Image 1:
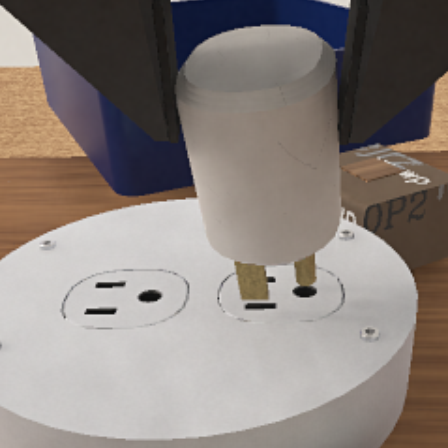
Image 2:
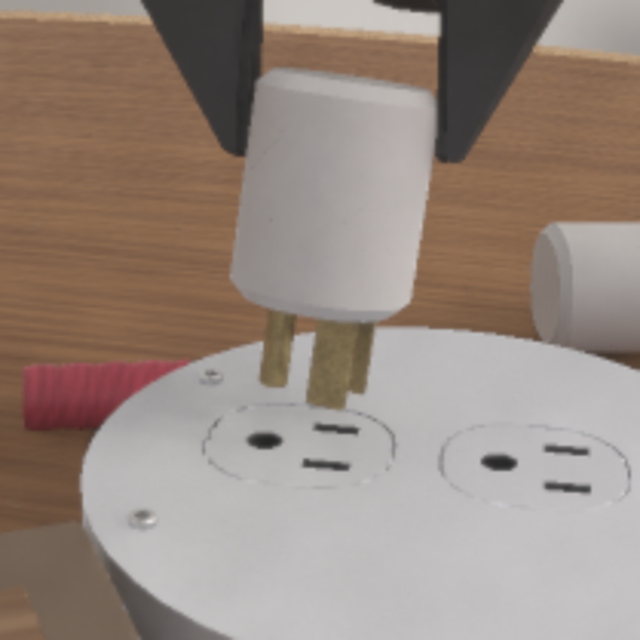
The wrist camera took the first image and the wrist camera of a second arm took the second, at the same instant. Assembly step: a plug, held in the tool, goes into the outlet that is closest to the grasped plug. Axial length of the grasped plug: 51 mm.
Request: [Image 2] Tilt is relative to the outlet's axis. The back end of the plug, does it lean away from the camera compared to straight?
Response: Yes

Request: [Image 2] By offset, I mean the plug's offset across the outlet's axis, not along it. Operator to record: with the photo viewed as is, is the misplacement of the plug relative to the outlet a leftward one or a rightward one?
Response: Rightward

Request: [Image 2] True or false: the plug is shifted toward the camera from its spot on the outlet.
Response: False

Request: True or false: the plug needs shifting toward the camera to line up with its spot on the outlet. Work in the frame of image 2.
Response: True

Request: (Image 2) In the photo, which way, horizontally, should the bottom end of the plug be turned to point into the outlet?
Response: Right
